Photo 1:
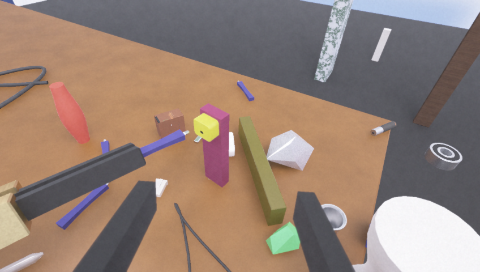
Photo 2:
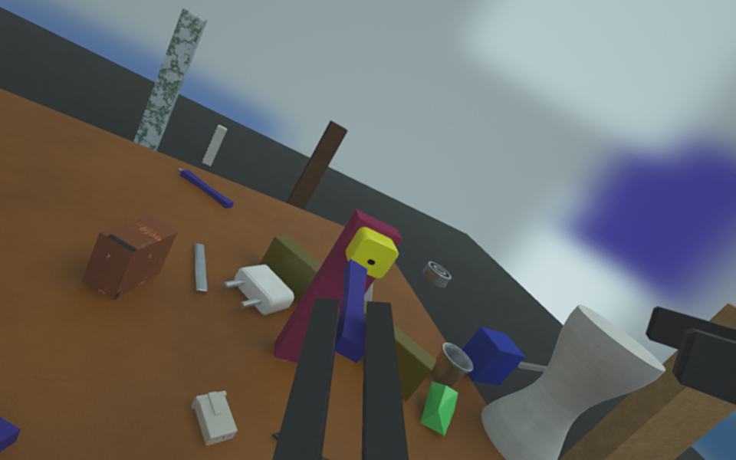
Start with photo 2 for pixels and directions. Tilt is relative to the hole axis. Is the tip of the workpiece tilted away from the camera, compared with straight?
Yes

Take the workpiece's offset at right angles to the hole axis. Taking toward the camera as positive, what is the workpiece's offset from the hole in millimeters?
7 mm

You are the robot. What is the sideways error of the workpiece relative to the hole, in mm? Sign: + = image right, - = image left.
-7 mm

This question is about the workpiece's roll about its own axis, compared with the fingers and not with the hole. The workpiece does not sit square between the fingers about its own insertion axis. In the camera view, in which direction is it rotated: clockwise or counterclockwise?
Clockwise

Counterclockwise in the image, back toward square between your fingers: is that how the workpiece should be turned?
Yes

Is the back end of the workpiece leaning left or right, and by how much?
Left, 8°

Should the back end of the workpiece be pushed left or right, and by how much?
Right, 8°

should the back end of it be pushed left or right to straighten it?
right
